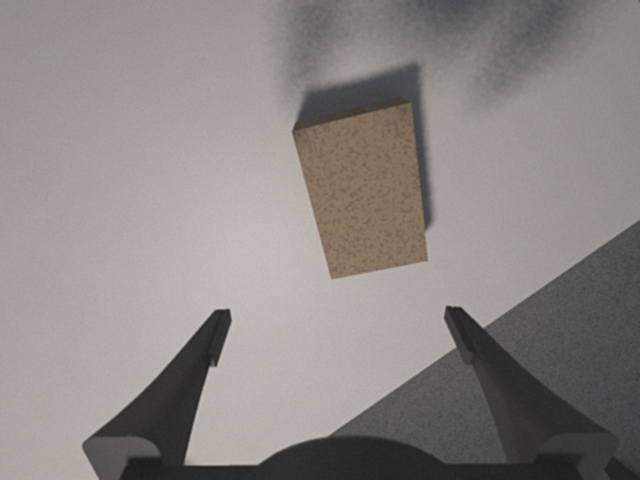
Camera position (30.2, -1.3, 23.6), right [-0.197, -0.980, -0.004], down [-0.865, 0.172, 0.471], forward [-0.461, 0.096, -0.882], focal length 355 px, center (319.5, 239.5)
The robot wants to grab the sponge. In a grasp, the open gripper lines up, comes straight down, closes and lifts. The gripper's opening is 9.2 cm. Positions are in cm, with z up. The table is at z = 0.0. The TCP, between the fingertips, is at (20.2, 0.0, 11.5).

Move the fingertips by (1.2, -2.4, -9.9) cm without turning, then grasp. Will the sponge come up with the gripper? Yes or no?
Yes

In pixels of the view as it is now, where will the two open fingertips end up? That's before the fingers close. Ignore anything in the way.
(294, 196) and (435, 193)

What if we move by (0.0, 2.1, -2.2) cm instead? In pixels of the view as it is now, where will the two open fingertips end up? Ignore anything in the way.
(201, 291) and (388, 289)

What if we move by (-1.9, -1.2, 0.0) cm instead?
(270, 341) and (473, 339)

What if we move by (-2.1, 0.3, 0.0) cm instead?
(240, 350) and (440, 348)

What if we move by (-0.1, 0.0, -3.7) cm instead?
(247, 270) and (422, 267)
